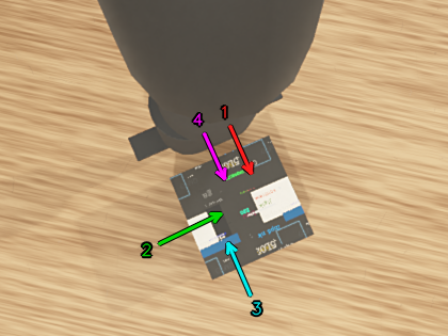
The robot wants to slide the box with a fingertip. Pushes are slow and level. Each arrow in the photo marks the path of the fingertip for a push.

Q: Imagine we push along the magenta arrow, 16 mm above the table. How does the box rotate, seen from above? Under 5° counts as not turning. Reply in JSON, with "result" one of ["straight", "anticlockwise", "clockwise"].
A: {"result": "straight"}
